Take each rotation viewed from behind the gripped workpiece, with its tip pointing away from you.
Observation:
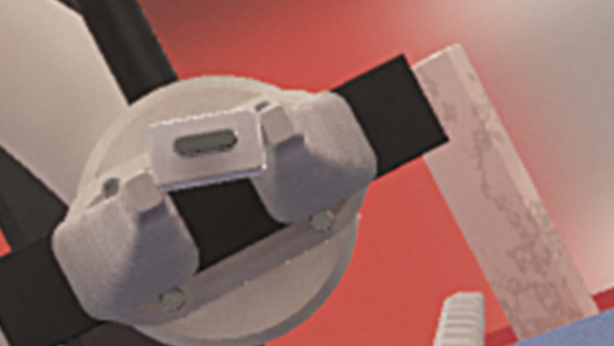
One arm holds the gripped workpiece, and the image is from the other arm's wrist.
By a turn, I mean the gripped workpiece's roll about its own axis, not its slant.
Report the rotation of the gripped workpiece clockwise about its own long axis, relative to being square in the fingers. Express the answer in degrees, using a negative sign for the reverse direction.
-18
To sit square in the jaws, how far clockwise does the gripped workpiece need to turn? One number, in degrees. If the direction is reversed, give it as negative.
18
